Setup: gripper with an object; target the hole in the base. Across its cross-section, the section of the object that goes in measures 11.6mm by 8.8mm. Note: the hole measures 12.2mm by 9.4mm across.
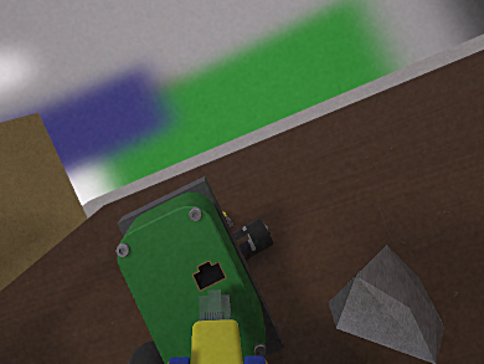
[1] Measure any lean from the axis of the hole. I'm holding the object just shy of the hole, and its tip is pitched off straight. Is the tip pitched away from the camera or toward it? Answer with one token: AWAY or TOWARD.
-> TOWARD
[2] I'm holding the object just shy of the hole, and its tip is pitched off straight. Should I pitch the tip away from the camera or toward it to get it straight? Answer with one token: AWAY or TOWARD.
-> AWAY
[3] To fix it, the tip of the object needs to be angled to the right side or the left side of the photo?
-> It needs to be angled to the right side.
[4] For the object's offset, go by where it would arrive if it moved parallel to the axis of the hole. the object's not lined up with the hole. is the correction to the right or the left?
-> to the left
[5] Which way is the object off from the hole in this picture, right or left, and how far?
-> Right, 2 mm
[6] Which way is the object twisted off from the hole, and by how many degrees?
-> Clockwise, 26°
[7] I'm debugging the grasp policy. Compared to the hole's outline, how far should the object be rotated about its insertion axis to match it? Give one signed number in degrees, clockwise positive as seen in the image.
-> -26°
